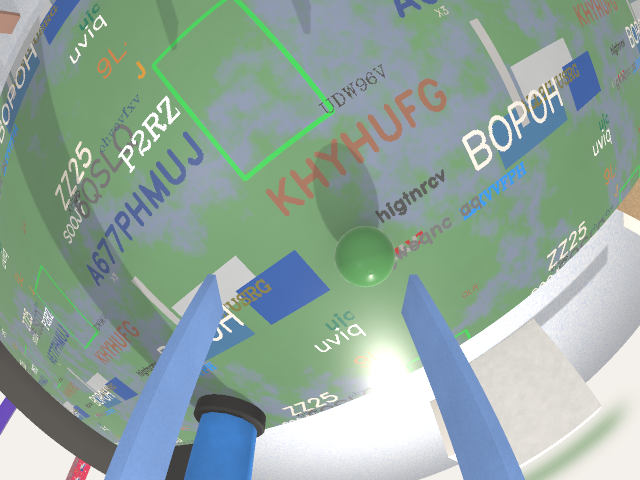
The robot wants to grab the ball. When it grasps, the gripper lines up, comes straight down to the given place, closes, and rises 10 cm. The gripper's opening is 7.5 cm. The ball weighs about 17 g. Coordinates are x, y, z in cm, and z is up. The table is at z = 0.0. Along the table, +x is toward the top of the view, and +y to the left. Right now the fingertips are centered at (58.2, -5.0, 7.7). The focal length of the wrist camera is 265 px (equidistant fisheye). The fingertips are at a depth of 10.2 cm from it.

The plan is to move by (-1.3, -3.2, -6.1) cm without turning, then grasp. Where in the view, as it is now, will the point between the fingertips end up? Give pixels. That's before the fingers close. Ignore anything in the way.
(364, 253)

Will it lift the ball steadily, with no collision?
Yes.
